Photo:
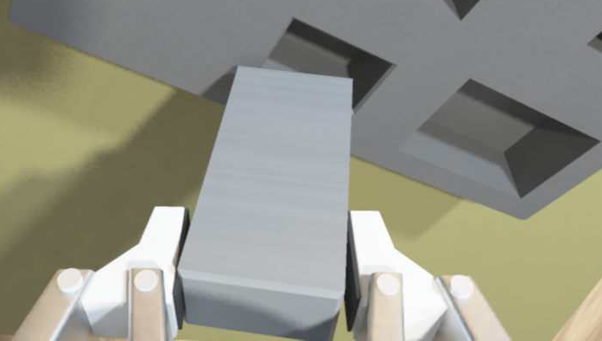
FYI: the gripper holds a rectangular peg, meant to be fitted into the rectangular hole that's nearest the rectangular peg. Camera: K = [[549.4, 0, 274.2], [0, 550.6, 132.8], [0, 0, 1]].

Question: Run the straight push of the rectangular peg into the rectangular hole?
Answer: No. Tilt the rectangular peg's rear end 6.1° to the right and 3.8° further from the camera, pivoting on its leading end. Twist it 25.5° clockwise, as seen from its rear end. Shift the rectangular peg 10.4 mm to the right and 7.0 mm nearer to the camera. Then guide it straight in.
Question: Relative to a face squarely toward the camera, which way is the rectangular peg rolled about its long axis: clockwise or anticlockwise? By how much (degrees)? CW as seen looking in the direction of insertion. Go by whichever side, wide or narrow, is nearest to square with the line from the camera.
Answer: anticlockwise, 3.3°
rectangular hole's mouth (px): [325, 69]
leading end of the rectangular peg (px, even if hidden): [293, 97]
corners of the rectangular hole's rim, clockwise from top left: [293, 20], [393, 66], [353, 112], [259, 72]
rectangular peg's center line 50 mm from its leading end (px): [272, 224]
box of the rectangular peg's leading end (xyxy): [242, 67, 348, 126]
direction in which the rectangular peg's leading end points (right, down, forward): [0.13, -0.67, 0.73]
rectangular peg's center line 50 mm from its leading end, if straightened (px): [294, 233]
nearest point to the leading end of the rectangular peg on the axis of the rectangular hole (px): [326, 78]
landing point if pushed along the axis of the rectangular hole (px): [293, 88]
